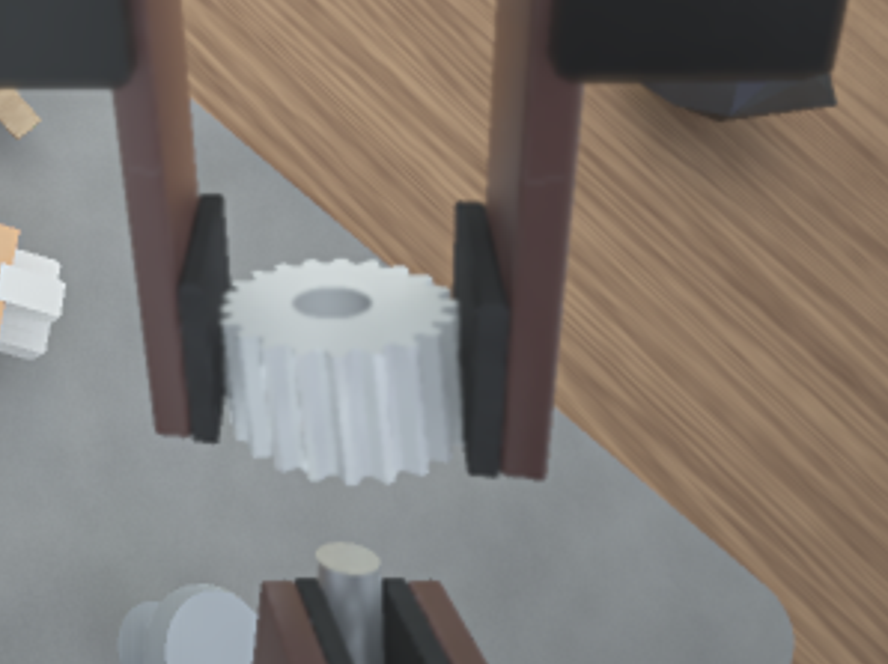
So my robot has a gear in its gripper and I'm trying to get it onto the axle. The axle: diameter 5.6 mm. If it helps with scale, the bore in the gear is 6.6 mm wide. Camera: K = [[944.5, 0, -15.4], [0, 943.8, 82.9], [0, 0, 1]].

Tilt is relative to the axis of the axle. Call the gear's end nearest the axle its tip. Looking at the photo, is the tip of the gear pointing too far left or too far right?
It's pointing too far right.
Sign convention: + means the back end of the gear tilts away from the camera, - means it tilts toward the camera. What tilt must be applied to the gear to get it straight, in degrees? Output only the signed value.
+10
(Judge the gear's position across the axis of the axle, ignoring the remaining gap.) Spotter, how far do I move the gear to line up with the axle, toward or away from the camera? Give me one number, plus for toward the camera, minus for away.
-3.2 mm
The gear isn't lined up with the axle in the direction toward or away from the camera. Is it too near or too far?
Too near
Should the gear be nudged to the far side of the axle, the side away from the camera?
Yes
